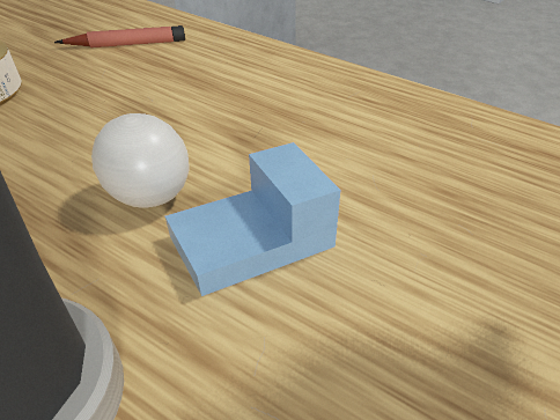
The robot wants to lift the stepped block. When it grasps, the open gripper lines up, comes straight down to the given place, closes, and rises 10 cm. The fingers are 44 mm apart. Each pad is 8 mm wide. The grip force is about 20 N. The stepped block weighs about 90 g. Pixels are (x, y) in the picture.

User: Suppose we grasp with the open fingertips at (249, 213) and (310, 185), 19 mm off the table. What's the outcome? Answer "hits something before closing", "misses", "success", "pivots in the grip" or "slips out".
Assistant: success
